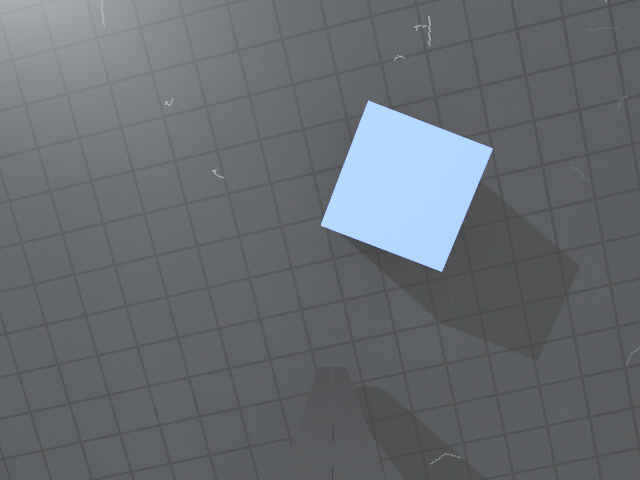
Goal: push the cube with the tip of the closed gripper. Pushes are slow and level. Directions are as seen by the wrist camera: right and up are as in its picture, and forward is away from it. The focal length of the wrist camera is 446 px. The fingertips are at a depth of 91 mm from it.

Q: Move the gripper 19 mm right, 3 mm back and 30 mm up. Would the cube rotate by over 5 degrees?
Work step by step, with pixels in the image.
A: The push goes from (332, 376) to (428, 230).
In the image, it goes mostly up.
The center of mass is at (396, 188). Projected to the push's height, it's at (392, 189).
The push's line passes right of the center of mass.
Pushing up, right of the center of mass, turns it counterclockwise.
Answer: Yes

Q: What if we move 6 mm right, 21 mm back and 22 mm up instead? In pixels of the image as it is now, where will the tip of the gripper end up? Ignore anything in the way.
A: (372, 274)

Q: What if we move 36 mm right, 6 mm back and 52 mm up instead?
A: (523, 112)
